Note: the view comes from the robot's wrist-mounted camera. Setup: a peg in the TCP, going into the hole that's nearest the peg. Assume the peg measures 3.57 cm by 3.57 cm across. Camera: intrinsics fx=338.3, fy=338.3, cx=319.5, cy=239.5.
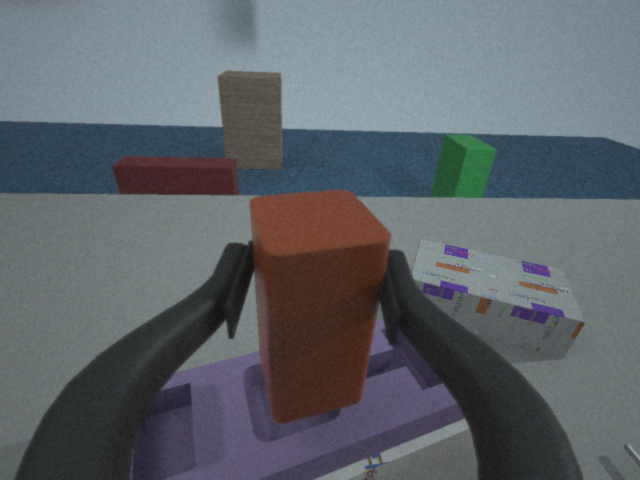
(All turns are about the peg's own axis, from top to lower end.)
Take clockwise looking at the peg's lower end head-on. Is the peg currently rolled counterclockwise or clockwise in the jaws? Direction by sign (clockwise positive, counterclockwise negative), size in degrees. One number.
18
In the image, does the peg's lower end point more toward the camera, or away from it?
away
